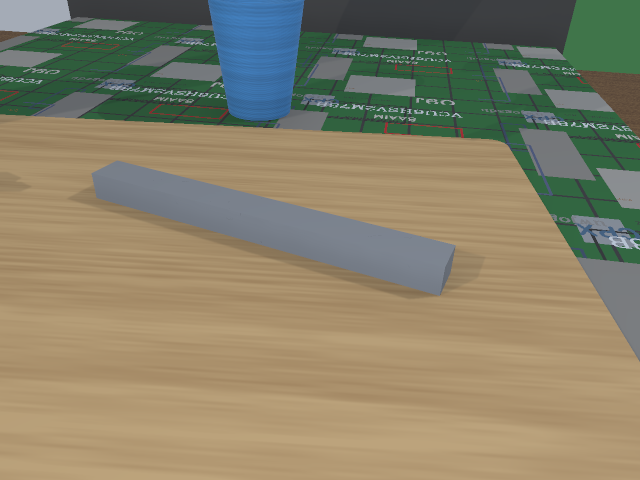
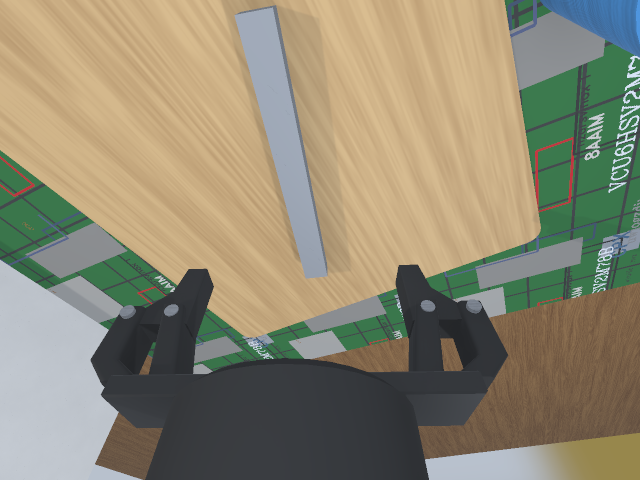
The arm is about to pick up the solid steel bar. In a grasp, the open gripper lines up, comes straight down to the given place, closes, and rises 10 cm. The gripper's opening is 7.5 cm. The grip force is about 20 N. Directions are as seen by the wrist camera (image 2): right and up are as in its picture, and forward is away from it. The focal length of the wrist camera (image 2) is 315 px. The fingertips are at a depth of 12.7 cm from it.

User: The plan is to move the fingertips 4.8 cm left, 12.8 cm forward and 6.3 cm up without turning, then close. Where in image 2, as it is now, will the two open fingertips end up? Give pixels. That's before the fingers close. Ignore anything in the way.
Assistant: (206, 181) and (298, 179)

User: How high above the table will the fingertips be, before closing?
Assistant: 1.0 cm

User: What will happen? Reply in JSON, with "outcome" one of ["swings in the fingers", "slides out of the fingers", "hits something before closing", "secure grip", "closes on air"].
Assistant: {"outcome": "hits something before closing"}

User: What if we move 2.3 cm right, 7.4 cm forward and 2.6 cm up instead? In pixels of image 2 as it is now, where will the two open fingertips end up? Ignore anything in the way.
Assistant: (287, 223) and (404, 220)

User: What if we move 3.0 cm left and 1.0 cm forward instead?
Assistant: (150, 275) and (321, 272)

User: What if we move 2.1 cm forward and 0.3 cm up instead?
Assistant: (226, 266) and (385, 263)
